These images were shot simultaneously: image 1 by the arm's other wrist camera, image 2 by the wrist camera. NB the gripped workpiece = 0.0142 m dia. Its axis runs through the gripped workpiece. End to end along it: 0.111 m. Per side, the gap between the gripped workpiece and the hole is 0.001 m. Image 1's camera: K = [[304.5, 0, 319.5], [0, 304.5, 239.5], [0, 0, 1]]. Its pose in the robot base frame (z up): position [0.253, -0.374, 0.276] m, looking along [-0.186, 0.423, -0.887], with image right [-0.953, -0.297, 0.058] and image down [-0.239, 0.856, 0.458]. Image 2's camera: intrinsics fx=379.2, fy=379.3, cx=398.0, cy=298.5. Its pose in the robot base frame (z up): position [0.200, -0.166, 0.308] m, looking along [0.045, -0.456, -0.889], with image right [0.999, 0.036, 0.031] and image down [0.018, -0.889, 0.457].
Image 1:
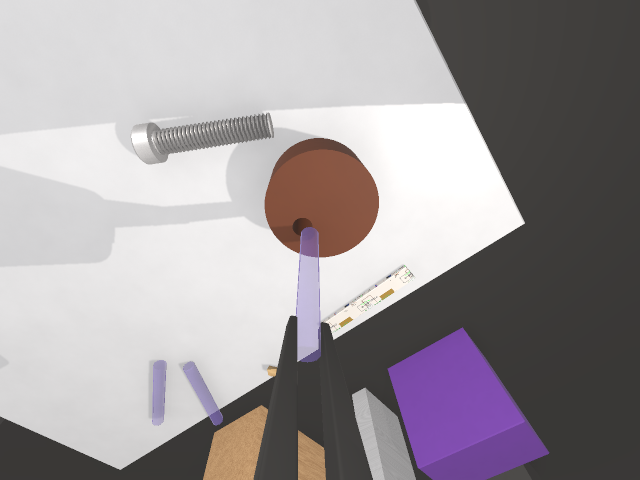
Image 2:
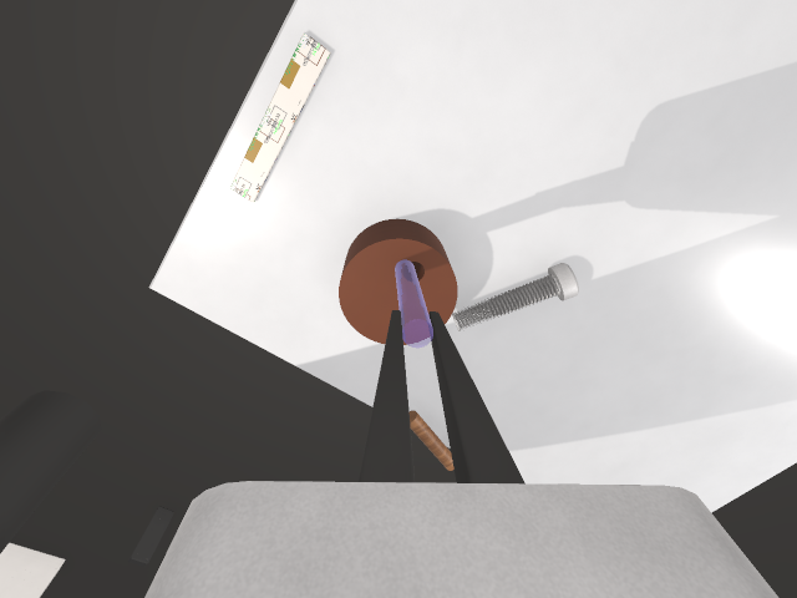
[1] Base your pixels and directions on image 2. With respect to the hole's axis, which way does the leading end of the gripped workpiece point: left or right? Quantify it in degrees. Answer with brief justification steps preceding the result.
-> Leading end at [404, 269]
50 mm back along its center line: [409, 290]
If it were straight, that would be at [408, 301]
The difference has a component of 2.1 px right
At about 1.66 px/mm, that's 2.1 / 1.66 = 1.3 mm
Its back end leans asin(1.3 / 50) = 1° that way, so its leading end points left
Answer: 1 degree left
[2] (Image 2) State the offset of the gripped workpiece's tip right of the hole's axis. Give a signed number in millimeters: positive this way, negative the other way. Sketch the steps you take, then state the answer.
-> Leading end at [404, 269], hole at [413, 271]
Gap along the axis ≈ 2.5 mm
Pushed straight in, it lands at [404, 267]
Its miss has a component of 8.4 px left
Scale that way ≈ 1.37 px/mm
Offset = 8.4 / 1.37 = 6.1 mm
Answer: -6.1
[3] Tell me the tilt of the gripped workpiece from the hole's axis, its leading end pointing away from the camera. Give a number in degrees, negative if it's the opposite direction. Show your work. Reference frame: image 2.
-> If it were straight, the gripped workpiece would be seen about 23° from end-on
It's seen about 15° from end-on
Its back end leans 23 - 15 = 8° closer to the camera, so its leading end points farther from the camera
Answer: +8
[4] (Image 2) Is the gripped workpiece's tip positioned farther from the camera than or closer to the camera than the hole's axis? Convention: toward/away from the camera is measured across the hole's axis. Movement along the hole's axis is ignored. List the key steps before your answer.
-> Image 2: leading end at [404, 269], hole at [413, 271]
Image 1: leading end at [309, 233], hole at [302, 227]
Let g be the gap along the axis, d the offset away from image 2's camera, and s the offset to the right in image 2
s ≈ -6.2 mm
In image 2 it looks -3.1 mm out along the axis: 0.4 g + 0.92 d + 0.03 s = -3.1
In image 1 it looks 5.6 mm out along the axis: 0.42 g - 0.9 d - 0.1 s = 5.6
Solving: g = 2.6 mm, d = -4.3 mm
Answer: Closer
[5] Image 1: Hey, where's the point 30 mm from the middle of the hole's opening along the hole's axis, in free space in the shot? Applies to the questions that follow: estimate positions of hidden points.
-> [302, 244]
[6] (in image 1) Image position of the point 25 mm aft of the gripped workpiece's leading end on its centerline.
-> [309, 252]
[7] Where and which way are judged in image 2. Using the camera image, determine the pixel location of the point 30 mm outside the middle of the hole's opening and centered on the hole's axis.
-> [416, 289]
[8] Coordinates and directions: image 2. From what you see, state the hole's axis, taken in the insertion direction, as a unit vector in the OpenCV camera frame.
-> [-0.03, -0.46, 0.89]
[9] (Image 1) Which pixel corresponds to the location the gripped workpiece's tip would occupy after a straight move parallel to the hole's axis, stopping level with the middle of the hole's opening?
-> [309, 232]
